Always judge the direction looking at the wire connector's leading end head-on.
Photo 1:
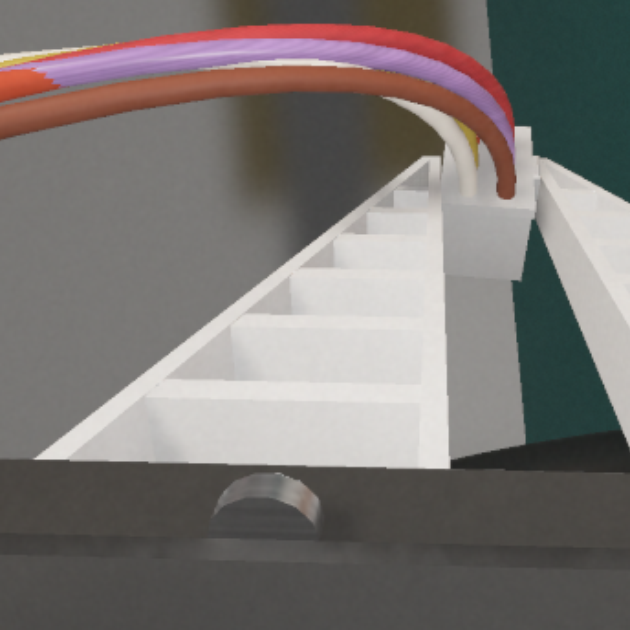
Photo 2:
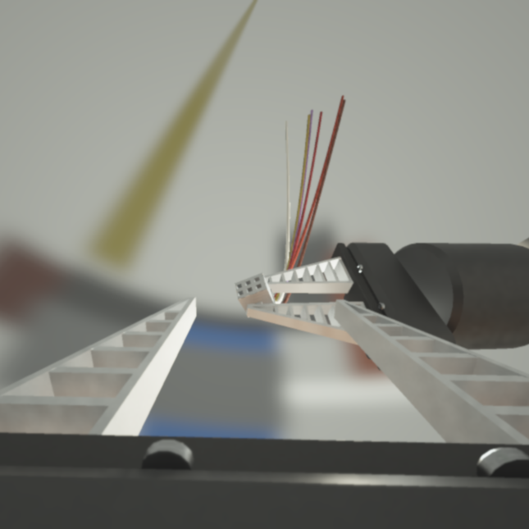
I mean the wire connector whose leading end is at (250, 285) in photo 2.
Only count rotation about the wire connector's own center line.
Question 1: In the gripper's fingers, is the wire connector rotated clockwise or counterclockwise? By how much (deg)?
Counterclockwise, 5°
